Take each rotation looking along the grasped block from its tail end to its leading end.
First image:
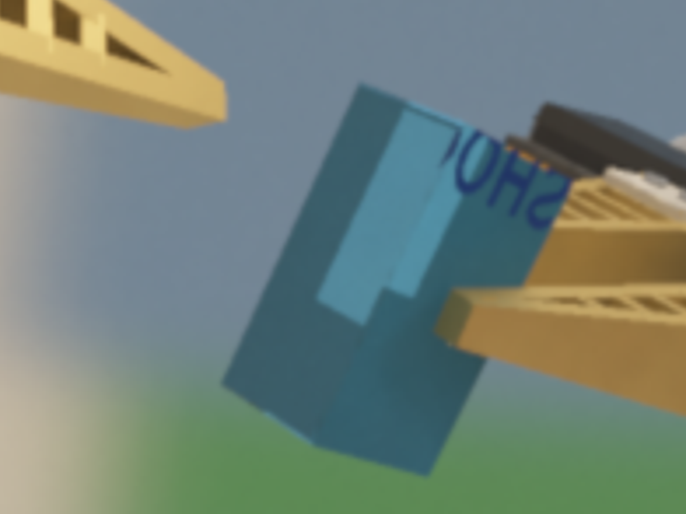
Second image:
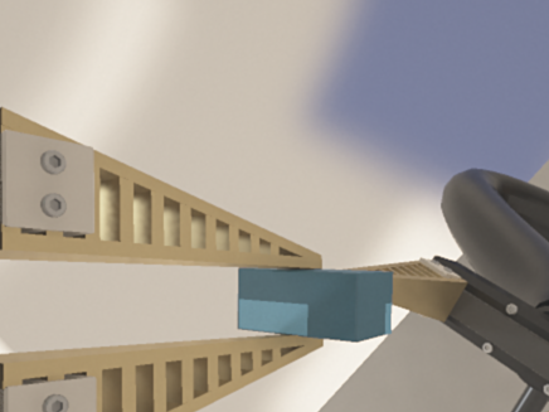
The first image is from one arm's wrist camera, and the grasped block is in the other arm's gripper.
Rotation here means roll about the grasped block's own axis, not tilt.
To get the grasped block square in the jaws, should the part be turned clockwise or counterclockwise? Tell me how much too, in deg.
5° counterclockwise
